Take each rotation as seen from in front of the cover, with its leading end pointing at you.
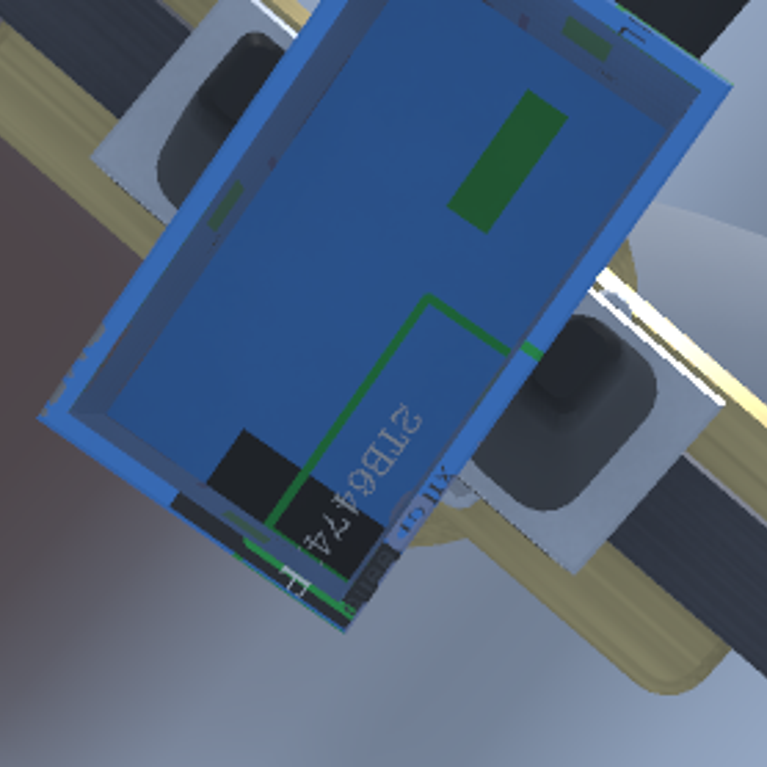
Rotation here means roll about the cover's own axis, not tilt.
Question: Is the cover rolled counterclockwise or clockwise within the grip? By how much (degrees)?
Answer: 6° counterclockwise
